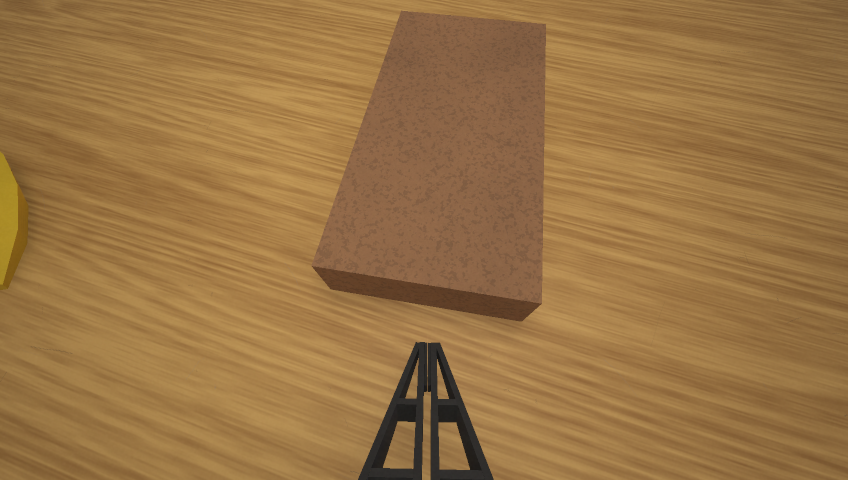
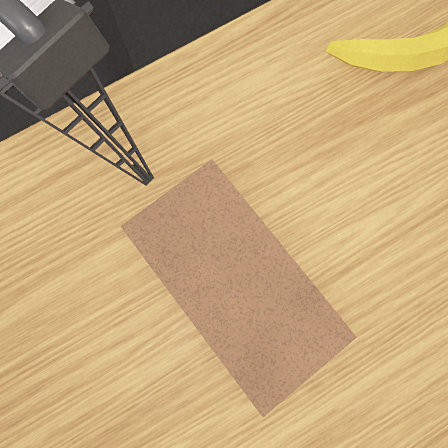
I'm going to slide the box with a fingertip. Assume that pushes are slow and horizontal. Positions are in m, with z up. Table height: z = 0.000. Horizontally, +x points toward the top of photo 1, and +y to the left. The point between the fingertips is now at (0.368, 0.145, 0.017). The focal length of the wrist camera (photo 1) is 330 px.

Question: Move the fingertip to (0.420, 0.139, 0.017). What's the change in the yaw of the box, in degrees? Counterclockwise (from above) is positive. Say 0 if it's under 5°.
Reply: 0

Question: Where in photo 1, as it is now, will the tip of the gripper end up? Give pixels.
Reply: (440, 235)

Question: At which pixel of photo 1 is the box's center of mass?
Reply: (451, 140)

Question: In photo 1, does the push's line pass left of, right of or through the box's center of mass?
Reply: Through it

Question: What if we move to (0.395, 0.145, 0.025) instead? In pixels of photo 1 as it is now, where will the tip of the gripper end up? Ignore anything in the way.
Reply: (427, 278)

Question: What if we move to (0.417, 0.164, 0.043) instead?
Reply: (381, 213)

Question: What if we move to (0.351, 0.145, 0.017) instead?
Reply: (428, 390)

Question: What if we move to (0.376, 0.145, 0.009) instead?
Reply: (427, 331)
